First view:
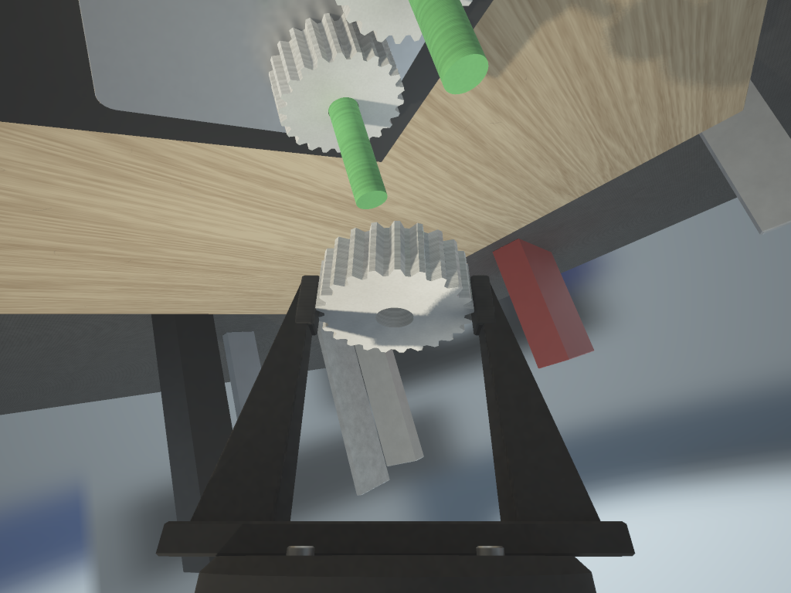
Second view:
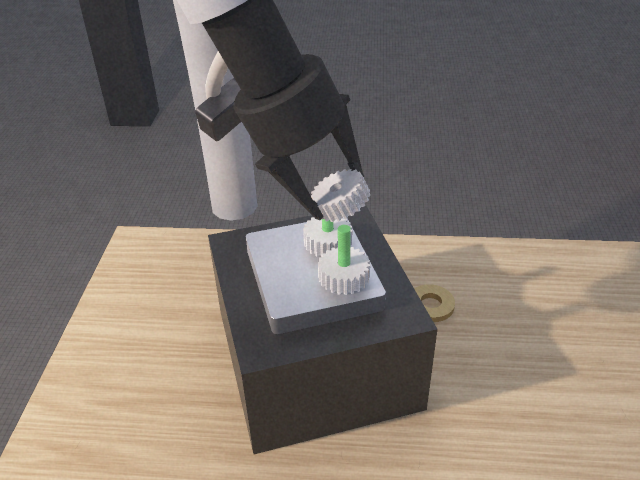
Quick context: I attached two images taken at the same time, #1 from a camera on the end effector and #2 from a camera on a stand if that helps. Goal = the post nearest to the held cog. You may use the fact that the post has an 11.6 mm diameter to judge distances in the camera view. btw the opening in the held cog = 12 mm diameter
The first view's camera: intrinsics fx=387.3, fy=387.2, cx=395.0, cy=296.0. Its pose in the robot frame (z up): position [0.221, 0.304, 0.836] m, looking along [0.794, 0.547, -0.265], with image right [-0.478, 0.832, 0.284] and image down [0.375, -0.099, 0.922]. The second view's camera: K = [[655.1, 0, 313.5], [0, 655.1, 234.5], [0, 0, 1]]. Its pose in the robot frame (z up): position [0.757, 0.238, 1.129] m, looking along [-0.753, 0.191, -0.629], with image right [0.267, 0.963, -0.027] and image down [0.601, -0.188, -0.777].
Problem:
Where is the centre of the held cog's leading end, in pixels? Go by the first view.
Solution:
(394, 273)

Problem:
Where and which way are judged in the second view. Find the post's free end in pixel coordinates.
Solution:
(344, 228)

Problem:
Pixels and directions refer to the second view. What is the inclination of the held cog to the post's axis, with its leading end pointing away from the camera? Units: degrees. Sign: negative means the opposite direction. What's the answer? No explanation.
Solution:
-1

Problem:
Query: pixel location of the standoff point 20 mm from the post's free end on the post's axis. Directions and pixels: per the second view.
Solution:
(344, 210)

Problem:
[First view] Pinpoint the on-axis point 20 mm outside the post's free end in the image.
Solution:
(387, 250)

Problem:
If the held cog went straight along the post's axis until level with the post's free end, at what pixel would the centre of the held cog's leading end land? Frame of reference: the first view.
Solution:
(371, 200)

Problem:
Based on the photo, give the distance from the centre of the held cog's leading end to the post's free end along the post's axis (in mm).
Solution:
28.6 mm

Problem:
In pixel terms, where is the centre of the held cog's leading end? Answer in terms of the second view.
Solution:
(344, 202)

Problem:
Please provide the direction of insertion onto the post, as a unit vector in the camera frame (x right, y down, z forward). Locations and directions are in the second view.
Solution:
[0.03, 0.78, 0.63]

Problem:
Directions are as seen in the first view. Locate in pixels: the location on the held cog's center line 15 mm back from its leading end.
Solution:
(394, 310)

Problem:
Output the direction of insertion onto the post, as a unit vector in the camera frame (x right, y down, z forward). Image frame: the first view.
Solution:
[-0.28, -0.92, 0.26]

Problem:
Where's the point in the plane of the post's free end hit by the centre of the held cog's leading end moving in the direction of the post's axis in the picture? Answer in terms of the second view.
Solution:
(344, 228)

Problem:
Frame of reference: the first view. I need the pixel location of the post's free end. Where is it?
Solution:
(371, 200)

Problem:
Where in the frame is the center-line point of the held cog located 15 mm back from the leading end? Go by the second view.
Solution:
(337, 189)

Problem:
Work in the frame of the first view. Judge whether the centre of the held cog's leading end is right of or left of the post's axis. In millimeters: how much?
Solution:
0.0 mm

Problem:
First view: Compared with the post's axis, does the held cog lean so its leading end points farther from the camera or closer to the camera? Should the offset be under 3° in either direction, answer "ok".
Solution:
Farther

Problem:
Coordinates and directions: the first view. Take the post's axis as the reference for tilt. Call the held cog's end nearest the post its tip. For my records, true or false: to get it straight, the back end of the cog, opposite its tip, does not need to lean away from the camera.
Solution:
False

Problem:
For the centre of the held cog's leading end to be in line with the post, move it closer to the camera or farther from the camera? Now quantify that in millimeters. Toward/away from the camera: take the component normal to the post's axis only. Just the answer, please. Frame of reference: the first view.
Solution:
0.0 mm

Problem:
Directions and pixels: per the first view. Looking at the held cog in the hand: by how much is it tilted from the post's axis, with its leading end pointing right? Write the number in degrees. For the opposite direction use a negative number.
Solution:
14

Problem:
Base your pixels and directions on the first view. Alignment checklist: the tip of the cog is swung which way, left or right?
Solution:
right
